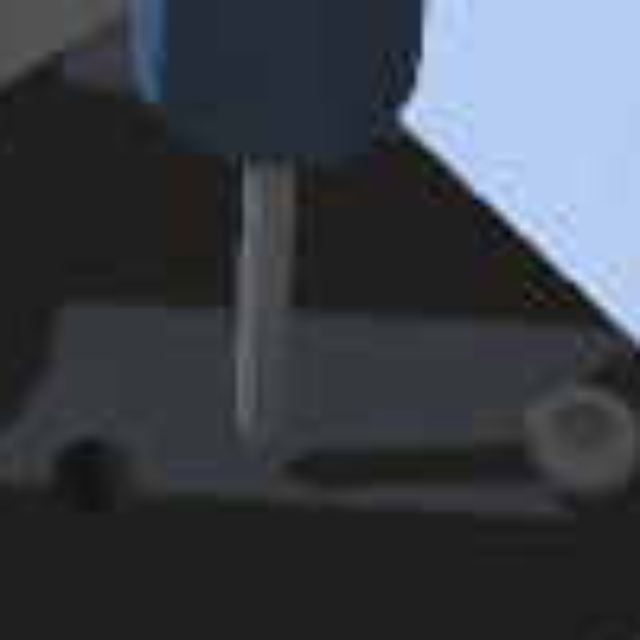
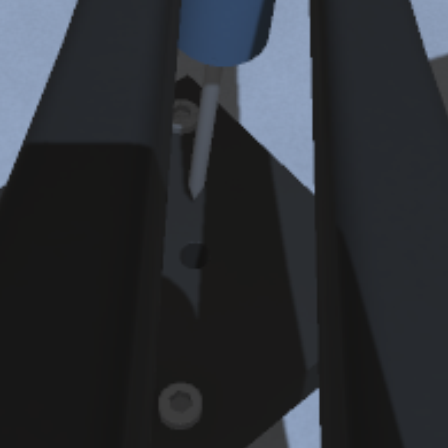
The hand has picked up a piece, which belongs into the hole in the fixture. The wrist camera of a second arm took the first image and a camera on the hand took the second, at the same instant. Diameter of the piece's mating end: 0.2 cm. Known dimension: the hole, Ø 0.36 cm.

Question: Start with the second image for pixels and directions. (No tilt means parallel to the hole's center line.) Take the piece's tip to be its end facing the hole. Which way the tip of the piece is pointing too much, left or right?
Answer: It points too much to the left.
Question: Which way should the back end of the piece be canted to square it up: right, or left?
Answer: It should be canted left.
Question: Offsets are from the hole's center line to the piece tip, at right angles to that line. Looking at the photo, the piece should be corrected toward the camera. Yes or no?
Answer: Yes
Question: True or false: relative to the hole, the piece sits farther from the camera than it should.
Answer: True
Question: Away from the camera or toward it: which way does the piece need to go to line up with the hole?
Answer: toward
